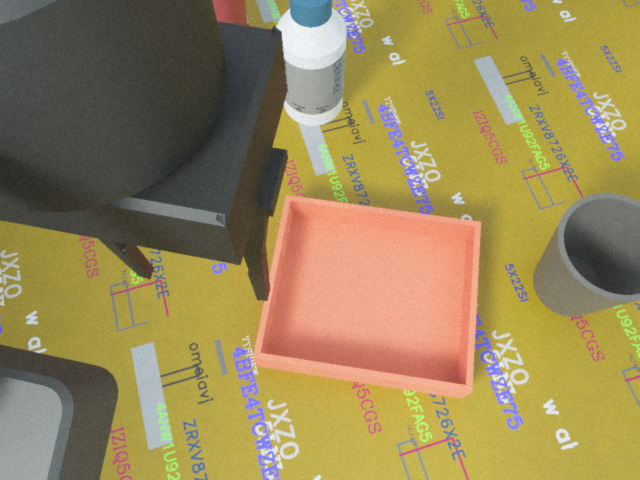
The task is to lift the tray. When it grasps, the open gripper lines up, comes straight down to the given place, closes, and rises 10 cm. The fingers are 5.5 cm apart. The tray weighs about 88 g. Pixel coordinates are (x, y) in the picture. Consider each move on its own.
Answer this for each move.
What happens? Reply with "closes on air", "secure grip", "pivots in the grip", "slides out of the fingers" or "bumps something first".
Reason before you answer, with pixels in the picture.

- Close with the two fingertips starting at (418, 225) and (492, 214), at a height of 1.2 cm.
Way in: a finger hits the tray at (419, 213).
Answer: bumps something first

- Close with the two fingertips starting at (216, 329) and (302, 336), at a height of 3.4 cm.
Way in: clear.
Between the pads: nothing. They close 0.5 cm short of it.
Answer: closes on air

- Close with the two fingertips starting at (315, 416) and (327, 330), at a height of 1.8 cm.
Way in: clear.
The fingers overlap it by 1.1 cm from their tips.
Width at the pads: 0.3 cm
Once gripped, the pads press on it head-on.
Weight: about 88 g
Center of mass: (370, 295), 6.1 cm horizontally from the middle of where it's gripped
The pads can hold that.
Answer: secure grip

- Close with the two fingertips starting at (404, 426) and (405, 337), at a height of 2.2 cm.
Way in: clear.
The fingers overlap it by 0.6 cm from their tips.
Width at the pads: 0.3 cm
Once gripped, the pads press on it head-on.
Weight: about 88 g
Center of mass: (370, 295), 6.2 cm horizontally from the middle of where it's gripped
The pads can hold that.
Answer: secure grip

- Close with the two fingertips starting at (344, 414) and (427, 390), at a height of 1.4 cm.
Way in: a finger hits the tray at (431, 386).
Answer: bumps something first

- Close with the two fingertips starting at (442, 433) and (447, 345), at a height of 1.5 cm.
Way in: clear.
The fingers overlap it by 1.3 cm from their tips.
Width at the pads: 0.3 cm
Once gripped, the pads press on it head-on.
Weight: about 88 g
Center of mass: (370, 295), 7.8 cm horizontally from the middle of where it's gripped
The pads can hold that.
Answer: secure grip

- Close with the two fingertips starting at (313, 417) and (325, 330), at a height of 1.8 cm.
Way in: clear.
The fingers overlap it by 1.0 cm from their tips.
Width at the pads: 0.3 cm
Once gripped, the pads press on it head-on.
Weight: about 88 g
Center of mass: (370, 295), 6.2 cm horizontally from the middle of where it's gripped
The pads can hold that.
Answer: secure grip

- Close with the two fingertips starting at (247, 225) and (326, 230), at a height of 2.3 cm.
Way in: clear.
The fingers overlap it by 0.6 cm from their tips.
Width at the pads: 0.4 cm
Once gripped, the pads press on it head-on.
Weight: about 88 g
Center of mass: (370, 295), 7.6 cm horizontally from the middle of where it's gripped
The pads can hold that.
Answer: secure grip
